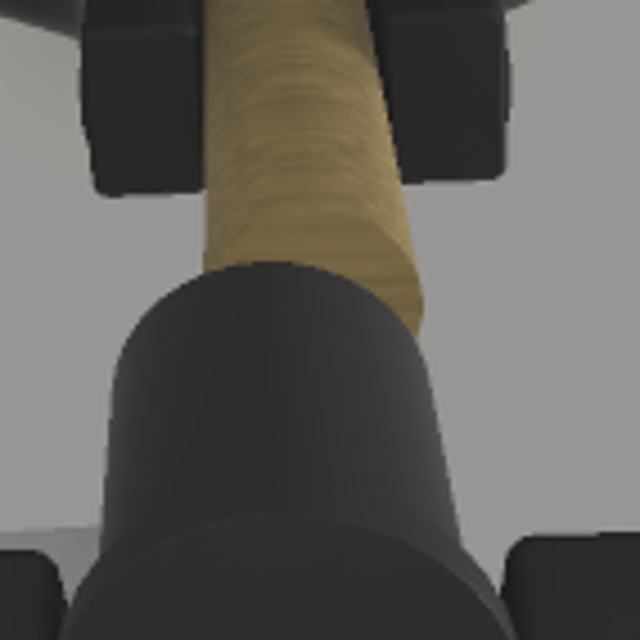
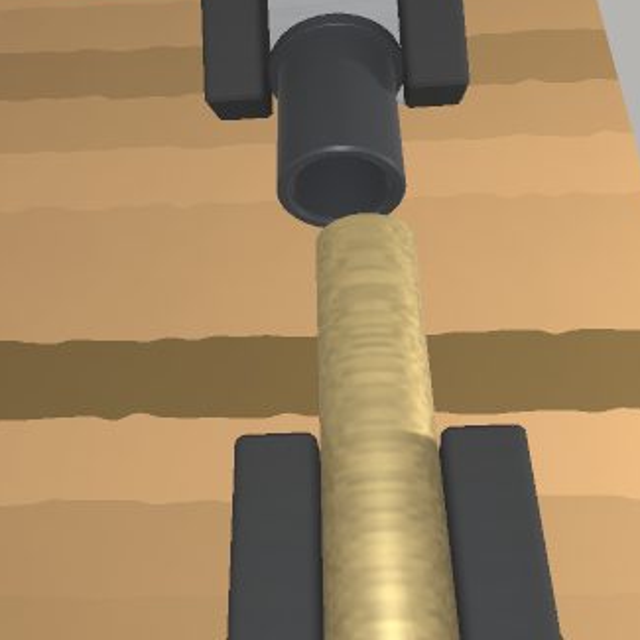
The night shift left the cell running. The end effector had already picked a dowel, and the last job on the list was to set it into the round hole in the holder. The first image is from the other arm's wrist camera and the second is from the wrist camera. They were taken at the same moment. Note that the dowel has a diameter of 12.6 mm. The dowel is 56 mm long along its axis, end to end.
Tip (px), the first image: (313, 307)
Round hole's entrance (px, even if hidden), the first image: (270, 399)
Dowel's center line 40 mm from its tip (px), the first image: (287, 43)
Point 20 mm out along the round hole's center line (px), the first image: (260, 227)
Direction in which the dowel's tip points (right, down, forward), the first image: [-0.07, 0.33, -0.94]
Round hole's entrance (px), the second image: (341, 191)
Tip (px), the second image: (365, 244)
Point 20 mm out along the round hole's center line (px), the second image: (346, 322)
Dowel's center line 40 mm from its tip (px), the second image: (387, 575)
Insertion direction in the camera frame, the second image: [0.00, -0.75, 0.66]
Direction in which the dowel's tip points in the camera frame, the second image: [0.00, -0.75, 0.66]
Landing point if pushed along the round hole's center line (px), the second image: (362, 195)
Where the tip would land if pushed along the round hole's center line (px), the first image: (320, 382)
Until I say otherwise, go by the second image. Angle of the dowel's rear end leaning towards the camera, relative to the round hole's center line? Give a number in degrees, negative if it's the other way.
0
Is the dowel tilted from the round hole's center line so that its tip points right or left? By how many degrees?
0°
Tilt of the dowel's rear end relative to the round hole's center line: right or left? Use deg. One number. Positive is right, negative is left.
0
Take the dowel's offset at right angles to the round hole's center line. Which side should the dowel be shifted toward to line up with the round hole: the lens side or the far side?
the lens side
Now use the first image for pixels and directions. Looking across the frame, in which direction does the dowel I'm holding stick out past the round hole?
To the right.
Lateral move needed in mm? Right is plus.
-2.8 mm
